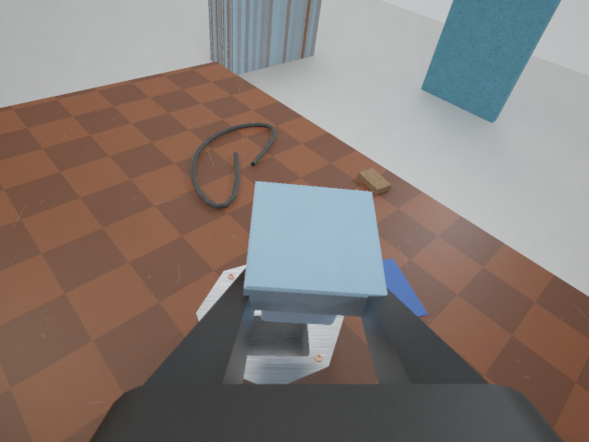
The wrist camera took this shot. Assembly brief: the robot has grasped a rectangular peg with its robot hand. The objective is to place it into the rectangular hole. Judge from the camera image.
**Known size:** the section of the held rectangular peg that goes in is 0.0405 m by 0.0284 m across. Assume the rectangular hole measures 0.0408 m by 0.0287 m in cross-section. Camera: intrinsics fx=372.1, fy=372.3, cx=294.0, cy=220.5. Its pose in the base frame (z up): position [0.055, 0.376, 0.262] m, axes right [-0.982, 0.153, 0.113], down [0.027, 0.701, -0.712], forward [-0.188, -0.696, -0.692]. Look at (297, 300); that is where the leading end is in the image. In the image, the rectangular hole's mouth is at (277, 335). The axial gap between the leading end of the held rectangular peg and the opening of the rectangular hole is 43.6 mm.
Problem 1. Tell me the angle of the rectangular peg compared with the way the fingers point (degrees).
54

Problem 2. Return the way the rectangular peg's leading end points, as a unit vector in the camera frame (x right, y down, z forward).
[-0.11, 0.60, 0.79]

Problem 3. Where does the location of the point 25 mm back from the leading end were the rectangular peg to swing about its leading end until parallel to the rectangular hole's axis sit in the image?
(303, 273)

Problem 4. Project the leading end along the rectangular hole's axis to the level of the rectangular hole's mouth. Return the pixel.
(289, 337)

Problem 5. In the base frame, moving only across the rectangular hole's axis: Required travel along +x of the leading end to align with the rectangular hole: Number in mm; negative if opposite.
7.5

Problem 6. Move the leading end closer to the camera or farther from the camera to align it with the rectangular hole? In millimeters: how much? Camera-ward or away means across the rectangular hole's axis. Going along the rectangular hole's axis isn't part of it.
0.2 mm farther

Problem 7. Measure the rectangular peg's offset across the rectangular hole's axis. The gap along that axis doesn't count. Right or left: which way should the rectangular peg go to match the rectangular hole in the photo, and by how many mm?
Left, 8.0 mm

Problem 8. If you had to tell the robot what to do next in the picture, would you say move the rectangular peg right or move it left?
I'd say move it left.

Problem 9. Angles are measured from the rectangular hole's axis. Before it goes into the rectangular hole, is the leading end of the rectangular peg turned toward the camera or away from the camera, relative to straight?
away

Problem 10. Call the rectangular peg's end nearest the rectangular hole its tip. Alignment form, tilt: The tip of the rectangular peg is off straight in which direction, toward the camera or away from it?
The tip is off straight by 8° away from the camera.

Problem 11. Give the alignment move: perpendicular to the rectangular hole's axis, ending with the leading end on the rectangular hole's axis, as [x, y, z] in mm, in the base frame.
[7.5, -2.6, 0.0]

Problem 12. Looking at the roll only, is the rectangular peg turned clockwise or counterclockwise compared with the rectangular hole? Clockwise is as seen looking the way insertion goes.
Clockwise

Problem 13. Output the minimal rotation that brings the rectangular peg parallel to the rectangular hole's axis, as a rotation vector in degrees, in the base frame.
[8, -1, 0]

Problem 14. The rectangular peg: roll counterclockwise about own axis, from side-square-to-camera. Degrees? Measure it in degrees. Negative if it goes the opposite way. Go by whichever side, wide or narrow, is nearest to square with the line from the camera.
14

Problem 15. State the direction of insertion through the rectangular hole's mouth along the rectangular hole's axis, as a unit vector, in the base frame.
[0.00, 0.00, -1.00]
